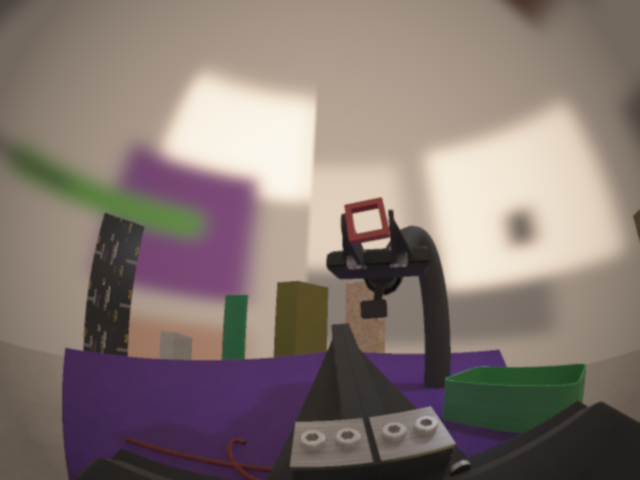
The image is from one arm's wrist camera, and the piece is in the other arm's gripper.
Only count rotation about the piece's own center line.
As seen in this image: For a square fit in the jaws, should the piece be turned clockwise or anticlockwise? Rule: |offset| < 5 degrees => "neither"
clockwise

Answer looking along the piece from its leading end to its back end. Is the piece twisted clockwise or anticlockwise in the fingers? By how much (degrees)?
anticlockwise, 8 degrees
